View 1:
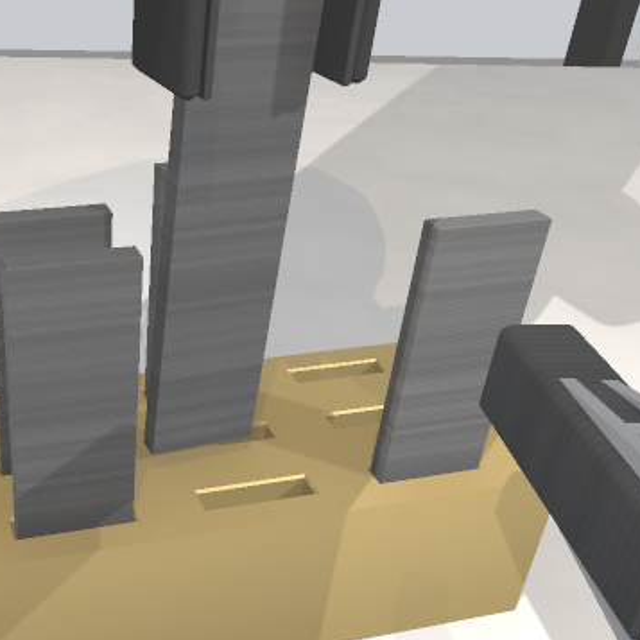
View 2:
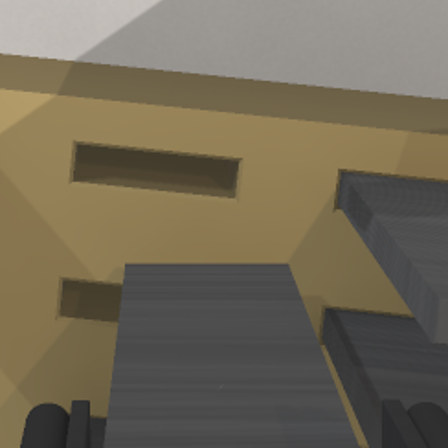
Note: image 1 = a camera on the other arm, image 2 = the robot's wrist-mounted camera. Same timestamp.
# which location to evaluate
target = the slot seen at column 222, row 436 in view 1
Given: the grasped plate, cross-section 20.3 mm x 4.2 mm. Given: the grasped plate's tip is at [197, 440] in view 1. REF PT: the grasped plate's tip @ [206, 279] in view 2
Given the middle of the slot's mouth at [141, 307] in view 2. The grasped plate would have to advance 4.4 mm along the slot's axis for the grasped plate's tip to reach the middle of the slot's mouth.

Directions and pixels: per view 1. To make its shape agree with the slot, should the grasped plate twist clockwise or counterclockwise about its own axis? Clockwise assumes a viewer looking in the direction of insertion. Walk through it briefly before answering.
Across its tip, its midline runs from [148, 450] to [245, 430]
Matched to the slot, that would run from [145, 446] to [247, 434]
So it's rolled about 7° counterclockwise
Final answer: clockwise
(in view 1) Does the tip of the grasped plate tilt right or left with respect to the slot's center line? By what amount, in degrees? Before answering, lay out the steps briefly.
Tip at [197, 440]
50 mm back along its center line: [229, 186]
If it were straight, that would be at [219, 184]
The difference has a component of 11.0 px right
At about 6.37 px/mm, that's 11.0 / 6.37 = 1.7 mm
Its rear end leans asin(1.7 / 50) = 2° that way, so its tip points left
Final answer: left, 2 degrees
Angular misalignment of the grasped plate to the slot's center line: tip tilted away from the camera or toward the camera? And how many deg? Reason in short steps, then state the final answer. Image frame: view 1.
If it were straight, the grasped plate would be seen about 55° from end-on
It's seen about 54° from end-on
Its rear end leans 55 - 54 = 1° toward the camera, so its tip points away from the camera
Final answer: away, 1 degree
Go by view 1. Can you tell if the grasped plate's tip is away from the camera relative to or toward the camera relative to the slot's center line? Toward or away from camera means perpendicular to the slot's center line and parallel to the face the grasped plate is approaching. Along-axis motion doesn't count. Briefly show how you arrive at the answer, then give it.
View 1: tip at [197, 440], slot at [222, 436]
View 2: tip at [206, 279], slot at [141, 307]
Let g be the gap along the axis, d the offset away from view 1's camera, and s the offset to the right in view 1
s ≈ -4.6 mm
In view 1 it looks -1.3 mm out along the axis: 0.82 g + 0.57 d + 0.01 s = -1.3
In view 2 it looks -3.5 mm out along the axis: 0.31 g + 0.83 d - 0.47 s = -3.5
Solving: g = 4.3 mm, d = -8.4 mm
Final answer: toward
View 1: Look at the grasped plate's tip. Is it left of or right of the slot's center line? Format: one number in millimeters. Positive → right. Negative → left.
-4.6
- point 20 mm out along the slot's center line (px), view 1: [230, 348]
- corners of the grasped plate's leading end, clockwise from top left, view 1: [143, 443], [240, 424], [250, 437], [152, 456]
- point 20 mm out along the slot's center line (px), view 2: [142, 364]
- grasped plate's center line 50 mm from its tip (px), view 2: [226, 437]
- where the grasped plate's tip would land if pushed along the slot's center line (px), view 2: [204, 269]
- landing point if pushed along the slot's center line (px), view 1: [195, 458]
